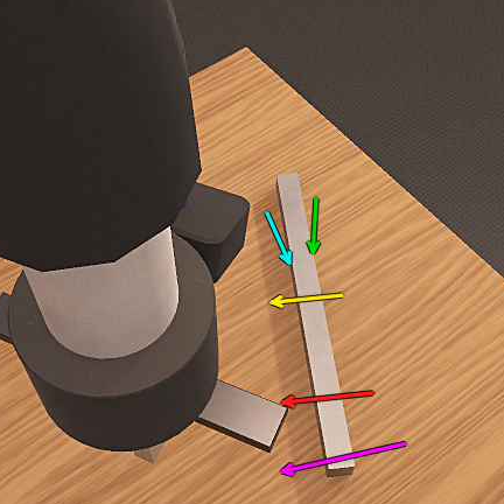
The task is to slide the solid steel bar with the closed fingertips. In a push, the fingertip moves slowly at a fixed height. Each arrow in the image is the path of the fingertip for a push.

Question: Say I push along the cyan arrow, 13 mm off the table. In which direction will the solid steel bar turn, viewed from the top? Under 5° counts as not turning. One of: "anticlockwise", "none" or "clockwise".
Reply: none
